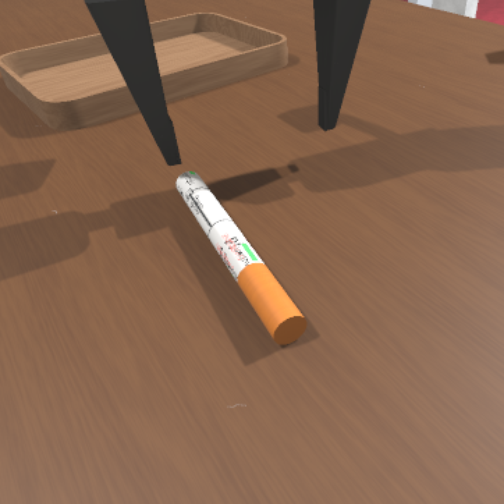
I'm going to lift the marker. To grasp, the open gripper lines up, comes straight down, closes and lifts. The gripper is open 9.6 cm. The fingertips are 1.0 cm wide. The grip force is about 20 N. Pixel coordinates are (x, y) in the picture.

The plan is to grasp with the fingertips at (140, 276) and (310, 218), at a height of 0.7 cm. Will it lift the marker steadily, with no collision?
Yes.
